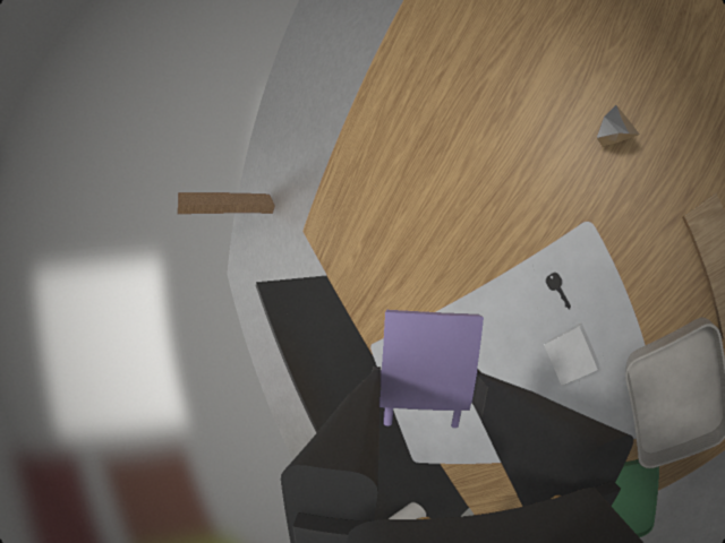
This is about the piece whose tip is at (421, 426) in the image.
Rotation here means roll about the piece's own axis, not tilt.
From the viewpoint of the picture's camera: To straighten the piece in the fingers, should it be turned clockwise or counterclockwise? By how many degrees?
counterclockwise, 4.2°

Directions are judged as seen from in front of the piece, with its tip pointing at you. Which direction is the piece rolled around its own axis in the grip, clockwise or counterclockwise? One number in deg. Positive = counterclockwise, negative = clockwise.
4.2

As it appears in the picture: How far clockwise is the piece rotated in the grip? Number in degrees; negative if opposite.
4.2
